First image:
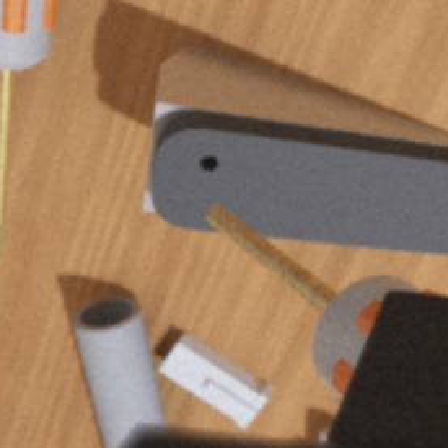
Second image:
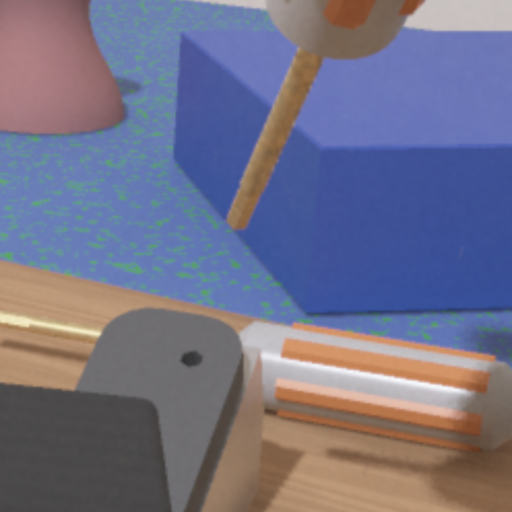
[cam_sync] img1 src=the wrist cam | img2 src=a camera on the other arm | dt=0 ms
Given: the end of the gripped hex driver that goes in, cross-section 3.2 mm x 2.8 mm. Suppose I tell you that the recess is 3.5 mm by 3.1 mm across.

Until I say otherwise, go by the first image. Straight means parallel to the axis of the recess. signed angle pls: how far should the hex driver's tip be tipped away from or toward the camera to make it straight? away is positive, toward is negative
-17°

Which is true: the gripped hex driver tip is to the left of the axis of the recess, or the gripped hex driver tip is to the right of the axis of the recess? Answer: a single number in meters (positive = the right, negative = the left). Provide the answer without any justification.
0.001

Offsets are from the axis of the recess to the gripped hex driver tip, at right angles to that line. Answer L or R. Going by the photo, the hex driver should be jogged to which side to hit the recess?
L

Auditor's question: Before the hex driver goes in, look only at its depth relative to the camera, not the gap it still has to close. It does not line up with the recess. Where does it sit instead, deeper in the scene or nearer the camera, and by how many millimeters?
Nearer the camera, 8 mm

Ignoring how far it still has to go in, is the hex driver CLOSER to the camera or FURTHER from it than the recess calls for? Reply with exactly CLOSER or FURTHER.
CLOSER

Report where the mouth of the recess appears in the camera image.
(209, 163)

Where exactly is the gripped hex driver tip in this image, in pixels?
(214, 214)

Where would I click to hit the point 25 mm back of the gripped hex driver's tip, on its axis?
(278, 263)

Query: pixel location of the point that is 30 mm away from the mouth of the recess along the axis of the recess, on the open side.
(210, 260)

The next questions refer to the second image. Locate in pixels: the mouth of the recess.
(191, 358)

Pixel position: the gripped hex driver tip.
(237, 220)

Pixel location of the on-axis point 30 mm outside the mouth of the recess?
(178, 207)

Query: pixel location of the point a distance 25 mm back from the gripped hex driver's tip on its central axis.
(277, 129)

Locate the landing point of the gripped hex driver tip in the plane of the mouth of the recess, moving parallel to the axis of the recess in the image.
(244, 365)

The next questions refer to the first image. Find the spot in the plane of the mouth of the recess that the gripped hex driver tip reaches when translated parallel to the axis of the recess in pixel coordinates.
(213, 125)
